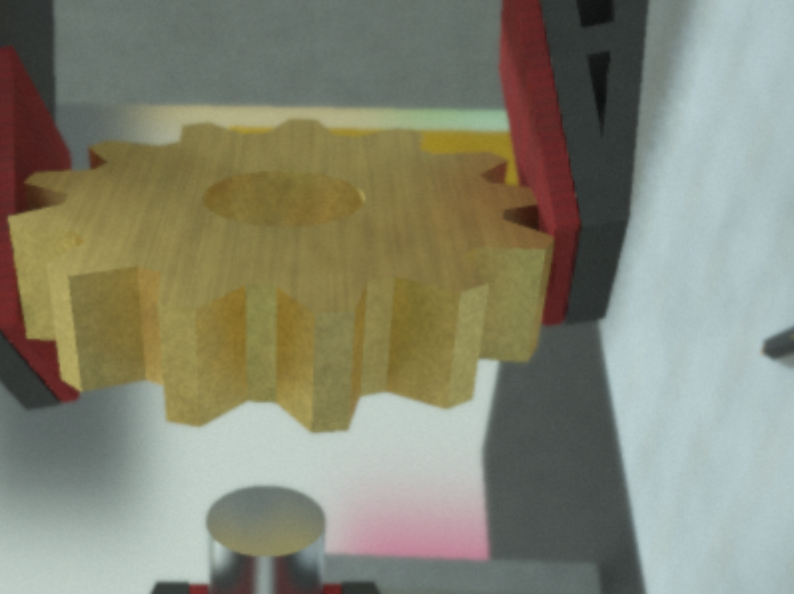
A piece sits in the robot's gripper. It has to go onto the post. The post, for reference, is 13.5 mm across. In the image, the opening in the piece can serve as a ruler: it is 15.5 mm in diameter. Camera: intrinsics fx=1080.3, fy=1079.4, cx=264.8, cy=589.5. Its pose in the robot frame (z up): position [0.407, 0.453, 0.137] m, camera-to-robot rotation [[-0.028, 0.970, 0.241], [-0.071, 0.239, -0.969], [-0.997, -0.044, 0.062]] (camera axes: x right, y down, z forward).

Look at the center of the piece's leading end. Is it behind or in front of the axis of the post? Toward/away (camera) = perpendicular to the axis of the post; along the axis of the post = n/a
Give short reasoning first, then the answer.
Leading end at [282, 302], post at [265, 519]
Gap along the axis ≈ 23.3 mm
Pushed straight on, it lands at [279, 490]
Its miss has a component of 29.4 px away from the viewer
Scale that way ≈ 5.1 px/mm
Offset = 29.4 / 5.1 = 5.8 mm
Final answer: Behind
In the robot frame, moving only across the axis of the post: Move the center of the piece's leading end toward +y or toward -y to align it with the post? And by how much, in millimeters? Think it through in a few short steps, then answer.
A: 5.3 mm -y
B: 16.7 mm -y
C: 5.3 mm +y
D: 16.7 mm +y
Move to the right ≈ -1.6 mm, along [-0.02, -0.06, -1.00]
Move away from the viewer ≈ -5.8 mm, along [-0.44, -0.90, 0.06]
y: -1.6 × -0.06 + -5.8 × -0.9 = 5.3 mm
Final answer: C
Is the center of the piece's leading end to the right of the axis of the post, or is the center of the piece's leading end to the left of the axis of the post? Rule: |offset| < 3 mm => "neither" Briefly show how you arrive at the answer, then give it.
Leading end at [282, 302], post at [265, 519]
Gap along the axis ≈ 23.3 mm
Pushed straight on, it lands at [279, 490]
Its miss has a component of 13.8 px to the right
Scale that way ≈ 8.77 px/mm
Offset = 13.8 / 8.77 = 1.6 mm
Final answer: neither
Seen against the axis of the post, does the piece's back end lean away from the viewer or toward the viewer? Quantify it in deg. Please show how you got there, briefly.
Leading end at [282, 302]
10 mm back along its center line: [283, 204]
If it were straight, that would be at [283, 205]
The difference has a component of 0.7 px away from the viewer
At about 3.84 px/mm, that's 0.7 / 3.84 = 0.2 mm
Its back end leans asin(0.2 / 10) = 1° that way, so its leading end points toward the viewer
Final answer: Away, 1°
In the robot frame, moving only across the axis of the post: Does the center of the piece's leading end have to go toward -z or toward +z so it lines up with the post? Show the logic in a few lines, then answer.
Move to the right ≈ -1.6 mm, along [-0.02, -0.06, -1.00]
Move away from the viewer ≈ -5.8 mm, along [-0.44, -0.90, 0.06]
z: -1.6 × -1.0 + -5.8 × 0.06 = 1.3 mm
Final answer: +z
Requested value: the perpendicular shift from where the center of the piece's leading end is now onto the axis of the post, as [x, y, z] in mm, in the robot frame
[2.6, 5.3, 1.2]
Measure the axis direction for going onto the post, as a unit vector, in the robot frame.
[0.90, -0.44, 0.01]
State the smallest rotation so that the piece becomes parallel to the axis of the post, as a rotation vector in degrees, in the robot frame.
[0, 0, -1]
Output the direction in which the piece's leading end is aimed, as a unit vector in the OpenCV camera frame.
[0.00, 0.78, 0.63]
